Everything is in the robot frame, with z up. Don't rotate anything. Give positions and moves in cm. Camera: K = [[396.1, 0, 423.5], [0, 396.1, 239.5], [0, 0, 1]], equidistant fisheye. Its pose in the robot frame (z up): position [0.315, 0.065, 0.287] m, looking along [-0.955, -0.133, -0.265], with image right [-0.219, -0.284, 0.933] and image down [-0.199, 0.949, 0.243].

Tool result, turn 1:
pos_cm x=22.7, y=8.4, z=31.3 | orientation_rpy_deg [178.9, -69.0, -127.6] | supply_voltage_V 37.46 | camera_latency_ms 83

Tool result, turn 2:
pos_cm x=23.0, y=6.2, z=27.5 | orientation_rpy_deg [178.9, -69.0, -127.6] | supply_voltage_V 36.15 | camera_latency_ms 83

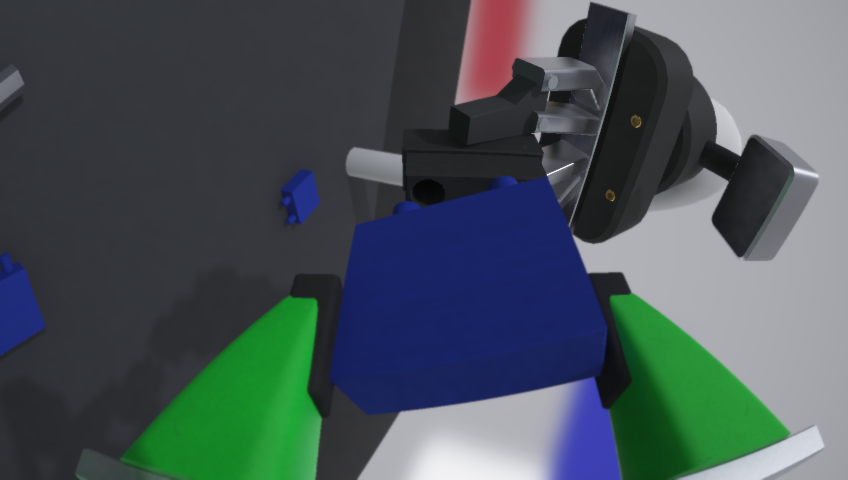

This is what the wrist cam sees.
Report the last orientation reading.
[178.9, -69.0, -127.6]
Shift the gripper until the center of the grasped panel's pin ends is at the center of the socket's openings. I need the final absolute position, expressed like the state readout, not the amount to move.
x=22.7, y=5.8, z=28.0
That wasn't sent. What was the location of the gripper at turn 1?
x=22.7, y=8.4, z=31.3
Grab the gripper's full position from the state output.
x=23.0, y=6.2, z=27.5
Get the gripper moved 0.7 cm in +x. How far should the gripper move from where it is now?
x=0.7, y=0.0, z=0.0
